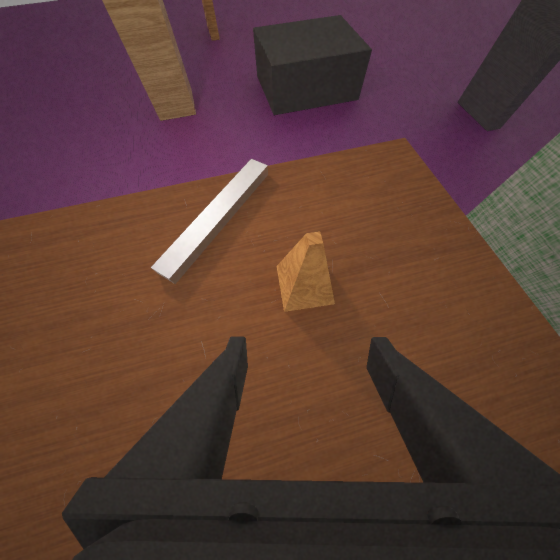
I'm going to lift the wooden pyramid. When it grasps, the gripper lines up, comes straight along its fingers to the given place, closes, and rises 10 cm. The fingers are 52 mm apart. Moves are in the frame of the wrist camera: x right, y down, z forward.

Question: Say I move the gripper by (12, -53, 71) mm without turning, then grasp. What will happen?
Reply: It's held firmly, and lifts cleanly.
